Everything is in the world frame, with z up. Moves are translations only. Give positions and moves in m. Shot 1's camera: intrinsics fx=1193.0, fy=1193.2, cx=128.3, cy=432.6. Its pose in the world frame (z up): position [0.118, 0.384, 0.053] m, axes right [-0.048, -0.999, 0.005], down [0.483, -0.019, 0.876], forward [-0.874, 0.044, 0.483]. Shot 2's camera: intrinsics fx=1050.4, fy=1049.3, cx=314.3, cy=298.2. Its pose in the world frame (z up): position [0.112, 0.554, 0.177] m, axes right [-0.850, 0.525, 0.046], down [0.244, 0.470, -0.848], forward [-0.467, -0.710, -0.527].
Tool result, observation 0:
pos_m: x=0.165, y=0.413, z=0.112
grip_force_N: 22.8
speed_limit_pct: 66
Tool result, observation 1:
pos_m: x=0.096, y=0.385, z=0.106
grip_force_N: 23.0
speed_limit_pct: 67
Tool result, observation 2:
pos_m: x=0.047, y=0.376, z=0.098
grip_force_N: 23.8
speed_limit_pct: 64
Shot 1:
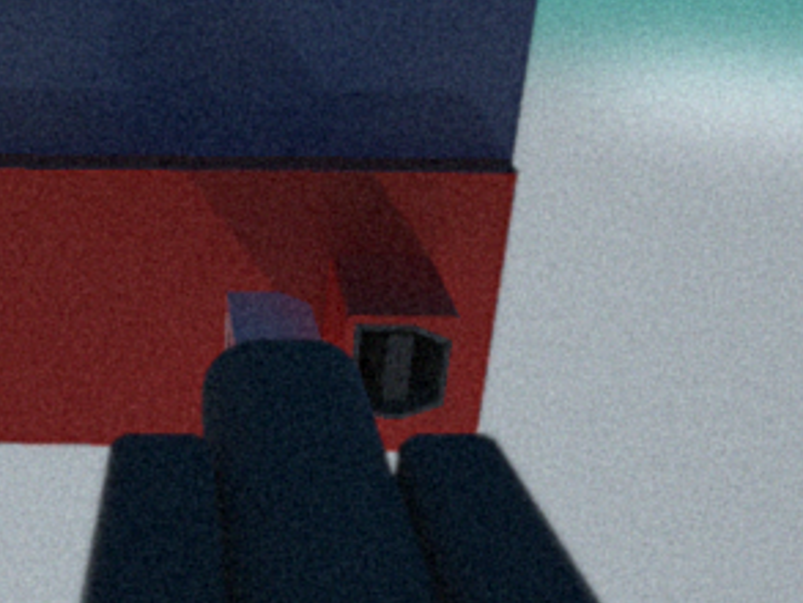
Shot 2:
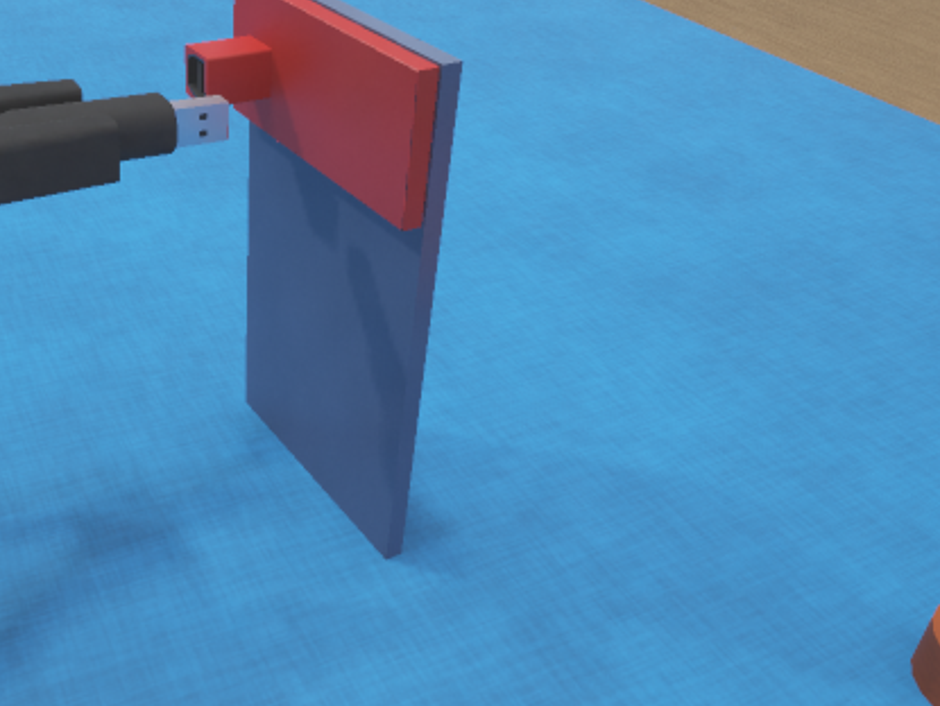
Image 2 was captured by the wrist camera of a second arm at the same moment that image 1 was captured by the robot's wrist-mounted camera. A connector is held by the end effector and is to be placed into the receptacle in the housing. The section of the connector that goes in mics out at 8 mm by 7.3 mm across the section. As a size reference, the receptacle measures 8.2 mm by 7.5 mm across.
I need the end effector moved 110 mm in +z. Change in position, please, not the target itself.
x=0.000, y=0.000, z=0.110
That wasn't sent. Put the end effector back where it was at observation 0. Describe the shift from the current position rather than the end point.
x=0.118, y=0.037, z=0.014
